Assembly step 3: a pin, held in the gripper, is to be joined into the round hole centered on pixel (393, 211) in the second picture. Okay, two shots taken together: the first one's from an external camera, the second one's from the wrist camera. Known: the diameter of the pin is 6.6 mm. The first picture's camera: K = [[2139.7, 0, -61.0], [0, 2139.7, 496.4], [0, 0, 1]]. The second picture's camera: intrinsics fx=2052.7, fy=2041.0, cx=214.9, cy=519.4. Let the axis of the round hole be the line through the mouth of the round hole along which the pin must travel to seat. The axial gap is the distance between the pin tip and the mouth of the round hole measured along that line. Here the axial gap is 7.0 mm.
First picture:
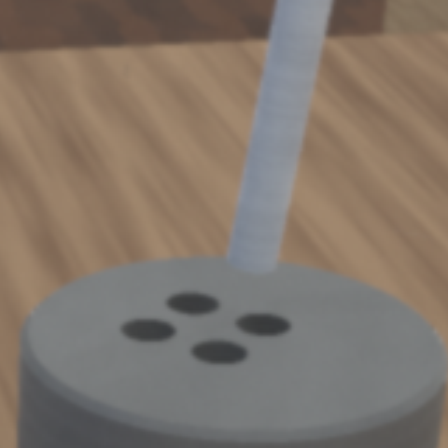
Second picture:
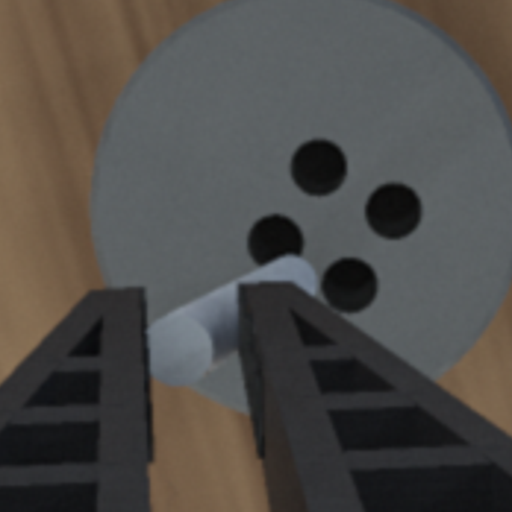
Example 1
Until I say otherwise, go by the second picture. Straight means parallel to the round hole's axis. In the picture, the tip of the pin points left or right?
right

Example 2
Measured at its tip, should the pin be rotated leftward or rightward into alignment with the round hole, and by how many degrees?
Leftward, 6°

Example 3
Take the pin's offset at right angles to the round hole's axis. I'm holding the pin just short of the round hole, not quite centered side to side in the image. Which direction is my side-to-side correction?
Rightward.

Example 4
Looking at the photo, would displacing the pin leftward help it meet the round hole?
No

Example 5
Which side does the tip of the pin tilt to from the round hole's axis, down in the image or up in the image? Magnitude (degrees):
1 degree down

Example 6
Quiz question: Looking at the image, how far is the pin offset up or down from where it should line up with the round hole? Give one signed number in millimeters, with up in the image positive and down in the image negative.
-8 mm

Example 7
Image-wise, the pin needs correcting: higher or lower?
Higher

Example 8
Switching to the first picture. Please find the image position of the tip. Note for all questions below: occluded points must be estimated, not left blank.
(251, 262)

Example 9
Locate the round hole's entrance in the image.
(148, 330)

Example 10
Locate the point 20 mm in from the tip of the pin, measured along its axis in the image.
(280, 119)

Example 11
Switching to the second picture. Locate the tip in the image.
(290, 282)

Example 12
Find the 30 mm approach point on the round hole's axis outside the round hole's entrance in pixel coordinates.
(398, 230)

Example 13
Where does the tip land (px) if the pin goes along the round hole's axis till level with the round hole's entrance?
(292, 276)

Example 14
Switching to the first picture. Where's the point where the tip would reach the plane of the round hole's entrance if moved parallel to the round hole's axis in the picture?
(247, 310)
